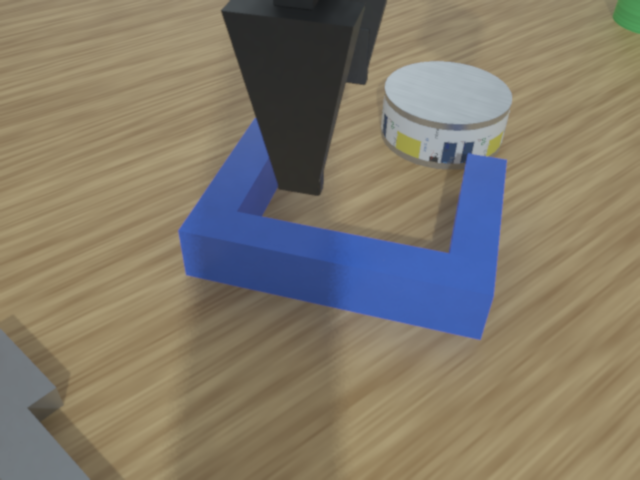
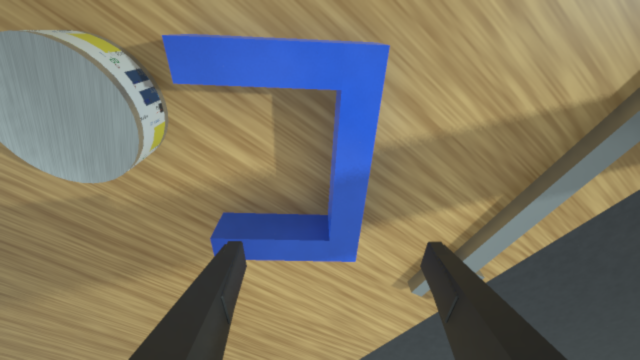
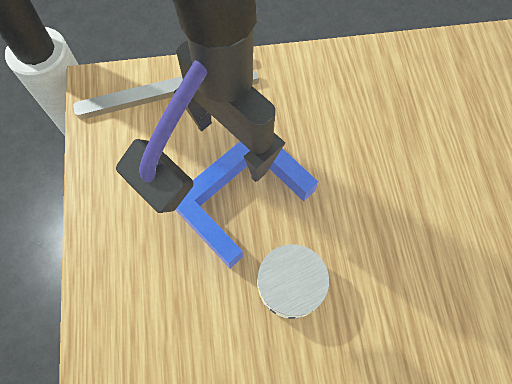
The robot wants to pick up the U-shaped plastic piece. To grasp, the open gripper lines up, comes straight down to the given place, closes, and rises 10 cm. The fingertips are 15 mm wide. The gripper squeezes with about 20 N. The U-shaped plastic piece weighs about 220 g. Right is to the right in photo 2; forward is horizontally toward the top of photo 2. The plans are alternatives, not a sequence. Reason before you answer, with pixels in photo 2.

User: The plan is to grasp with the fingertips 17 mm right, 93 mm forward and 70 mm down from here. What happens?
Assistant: Open fingertips: (283, 27) and (444, 32)
Their height above the table: 20 mm
Way in: a finger hits the U-shaped plastic piece at (269, 45).
Answer: A finger hits the U-shaped plastic piece on the way in.

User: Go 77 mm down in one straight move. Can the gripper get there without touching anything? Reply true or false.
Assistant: Path of the gripper's tip: (334, 254) to (328, 175)
Height above the table: 90 mm to 13 mm
Nothing is in the way.
Answer: true

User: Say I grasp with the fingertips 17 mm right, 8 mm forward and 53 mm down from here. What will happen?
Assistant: Open fingertips: (289, 182) and (422, 183)
Their height above the table: 37 mm
Way in: clear.
Between the pads: nothing. They close 5 mm short of it.
Answer: The fingers miss it, and close on air.
